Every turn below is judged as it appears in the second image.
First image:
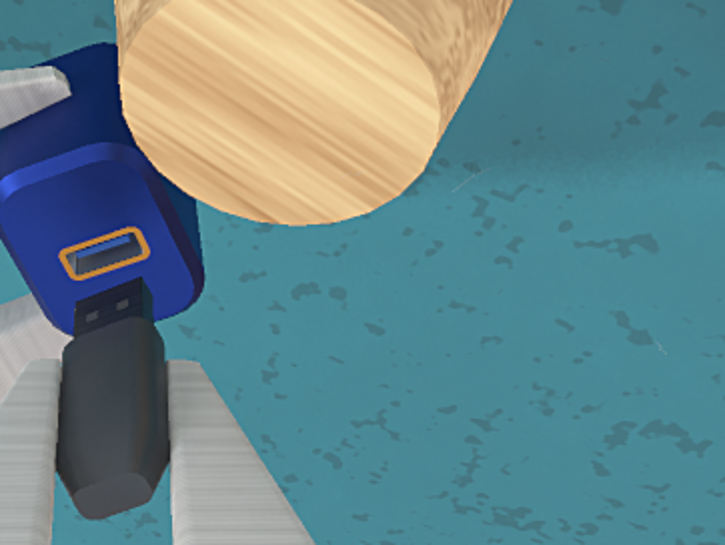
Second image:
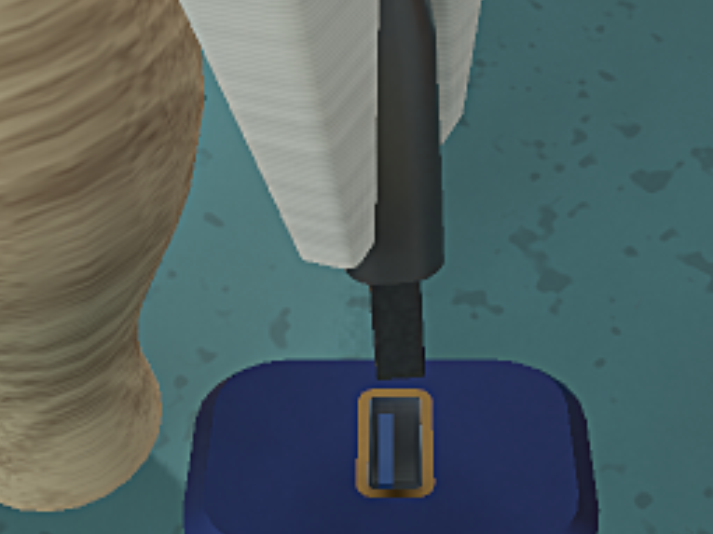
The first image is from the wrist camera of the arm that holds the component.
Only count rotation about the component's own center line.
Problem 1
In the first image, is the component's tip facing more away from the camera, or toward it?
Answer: away
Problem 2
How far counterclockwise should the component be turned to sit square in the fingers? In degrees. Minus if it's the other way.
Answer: -26.3
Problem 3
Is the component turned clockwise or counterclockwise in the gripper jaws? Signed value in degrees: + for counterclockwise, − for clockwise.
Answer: 26.3
